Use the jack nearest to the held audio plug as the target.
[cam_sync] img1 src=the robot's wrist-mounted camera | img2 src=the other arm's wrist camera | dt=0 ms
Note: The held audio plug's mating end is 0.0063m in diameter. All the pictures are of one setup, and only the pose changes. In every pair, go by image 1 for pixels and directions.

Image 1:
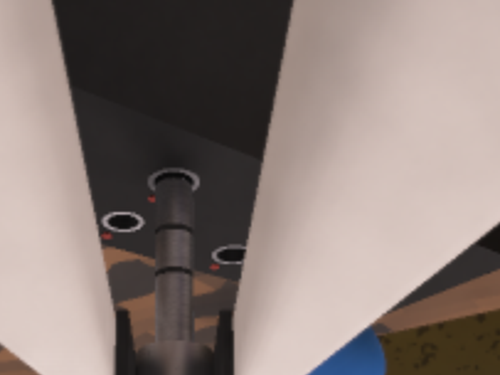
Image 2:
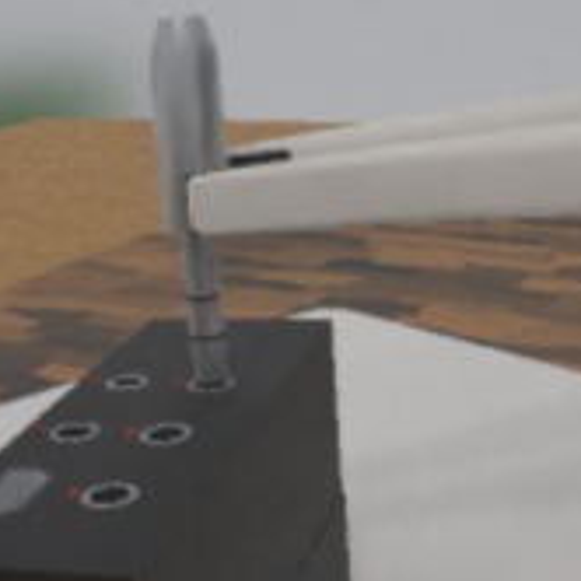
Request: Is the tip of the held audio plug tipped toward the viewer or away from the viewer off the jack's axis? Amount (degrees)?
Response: 0°
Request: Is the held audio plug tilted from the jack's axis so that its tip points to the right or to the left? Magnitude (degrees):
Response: 0°

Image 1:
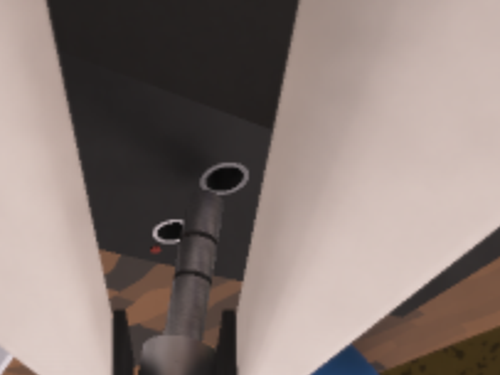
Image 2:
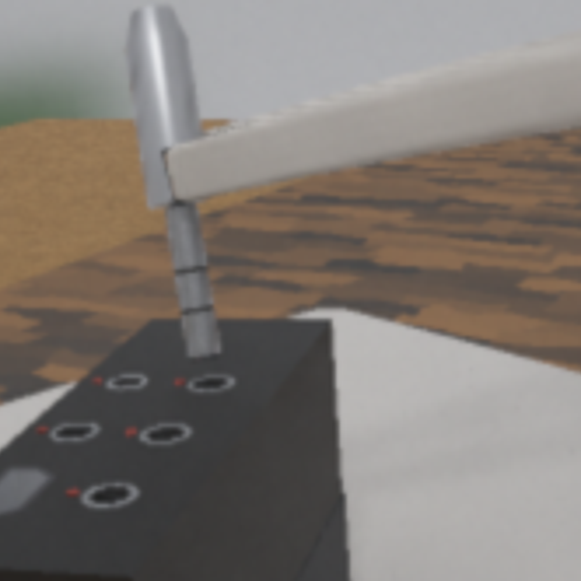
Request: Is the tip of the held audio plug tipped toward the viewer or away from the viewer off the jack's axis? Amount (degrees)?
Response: 3° away
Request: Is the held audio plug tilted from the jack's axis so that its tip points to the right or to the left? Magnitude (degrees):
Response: 17° right

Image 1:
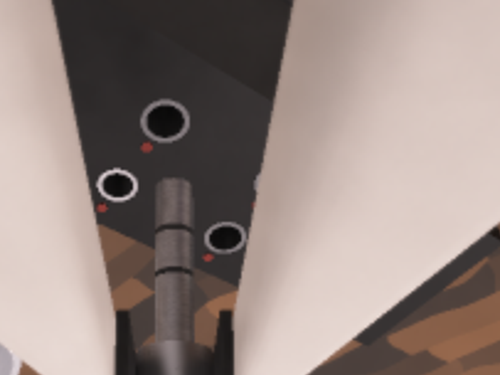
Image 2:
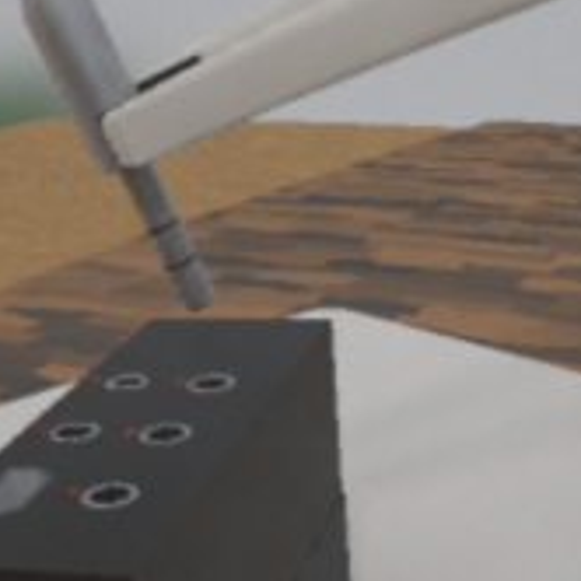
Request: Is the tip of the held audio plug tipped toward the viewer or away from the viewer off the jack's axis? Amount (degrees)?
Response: 20° toward
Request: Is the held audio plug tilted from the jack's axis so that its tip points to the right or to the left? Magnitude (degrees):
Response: 2° right

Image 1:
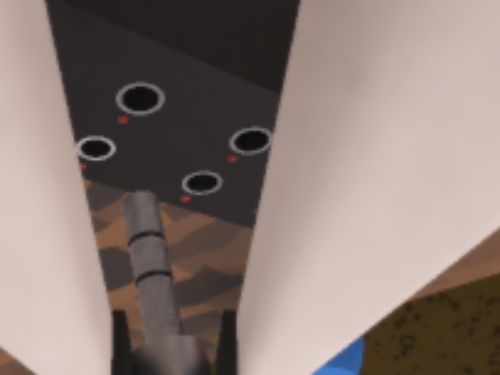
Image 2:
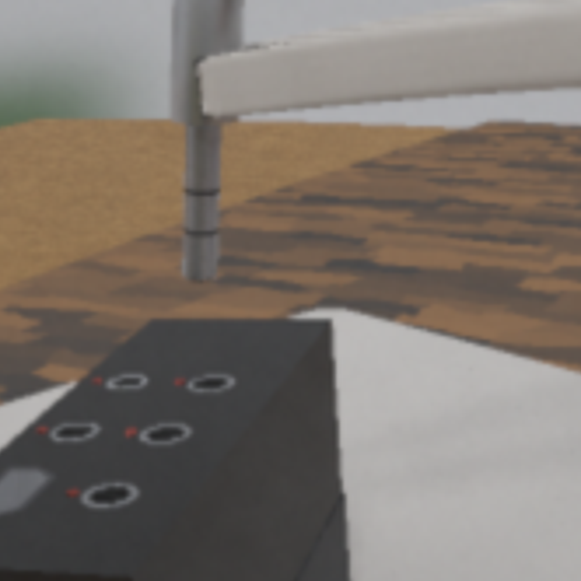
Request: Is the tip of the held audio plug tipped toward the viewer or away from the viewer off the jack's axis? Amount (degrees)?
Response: 5° away
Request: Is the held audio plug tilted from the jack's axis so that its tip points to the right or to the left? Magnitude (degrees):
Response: 6° left
